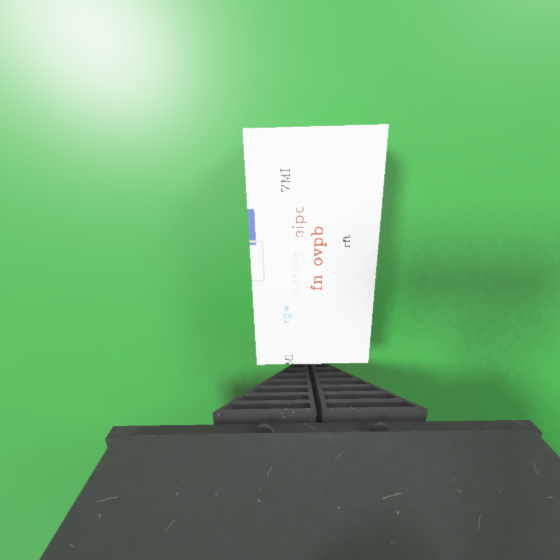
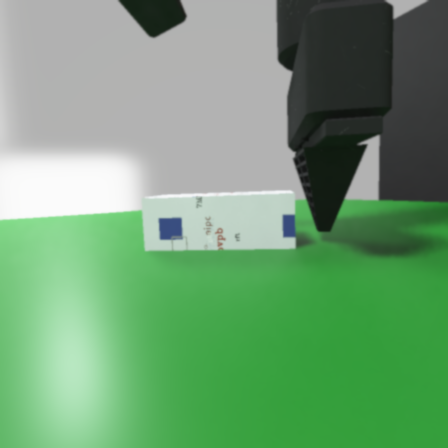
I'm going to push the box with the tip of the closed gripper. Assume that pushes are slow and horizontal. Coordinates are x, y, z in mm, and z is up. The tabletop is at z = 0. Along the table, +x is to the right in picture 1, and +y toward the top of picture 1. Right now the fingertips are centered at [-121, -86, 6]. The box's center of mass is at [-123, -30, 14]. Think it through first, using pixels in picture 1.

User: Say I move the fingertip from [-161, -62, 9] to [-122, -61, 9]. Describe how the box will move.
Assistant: Center of mass: [310, 249]
Path: [214, 322] to [309, 320]
Looking along the push, its line passes 31 mm right of the center of mass.
Pushing on the right turns it counterclockwise.
Answer: It slides, and turns counterclockwise by about 40° (seen from above).
